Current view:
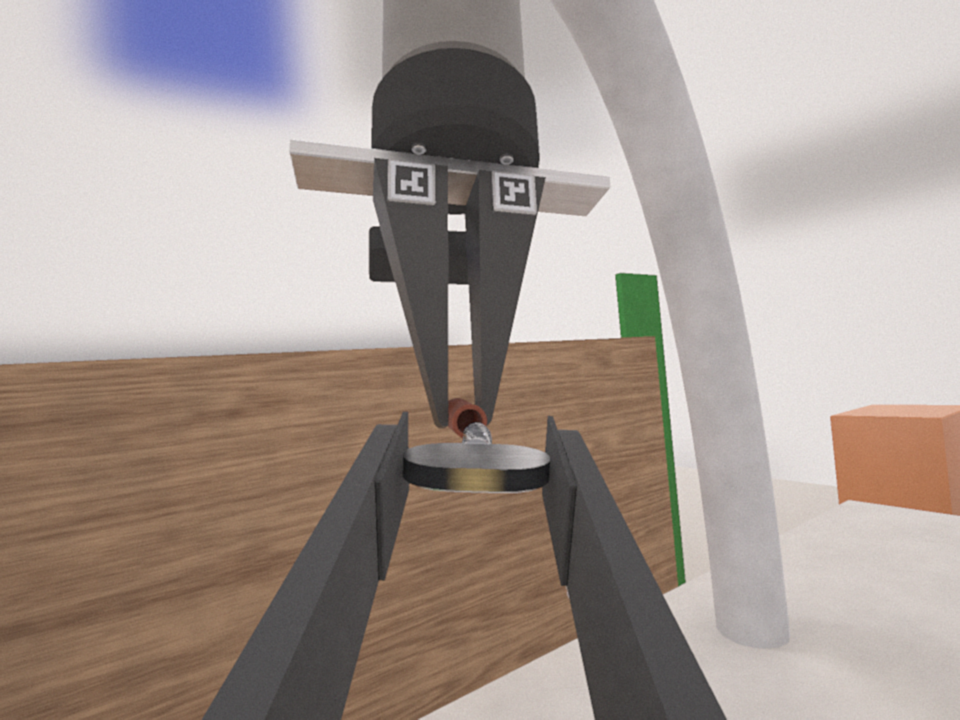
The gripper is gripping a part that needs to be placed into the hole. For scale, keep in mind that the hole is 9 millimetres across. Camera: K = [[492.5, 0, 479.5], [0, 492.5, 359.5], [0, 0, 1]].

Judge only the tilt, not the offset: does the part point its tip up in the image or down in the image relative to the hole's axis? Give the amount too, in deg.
Up, 2°
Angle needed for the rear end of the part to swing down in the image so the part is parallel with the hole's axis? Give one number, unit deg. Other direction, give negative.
-2
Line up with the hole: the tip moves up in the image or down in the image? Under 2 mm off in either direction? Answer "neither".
neither
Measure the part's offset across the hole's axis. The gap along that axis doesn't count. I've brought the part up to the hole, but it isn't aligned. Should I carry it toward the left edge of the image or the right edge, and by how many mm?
The right edge, 3.8 mm
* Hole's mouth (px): x=469, y=422
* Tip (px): x=477, y=436
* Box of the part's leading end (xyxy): [463, 423, 490, 450]
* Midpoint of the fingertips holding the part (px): x=476, y=453
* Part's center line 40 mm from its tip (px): x=475, y=478
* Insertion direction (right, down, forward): [-0.23, -0.02, 0.97]
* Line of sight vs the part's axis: 12°
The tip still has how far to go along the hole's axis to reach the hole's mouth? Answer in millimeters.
Hard to tell when looking along the axis: roughly 13 to 31 mm. A side view would settle it.
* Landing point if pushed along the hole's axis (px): x=458, y=422
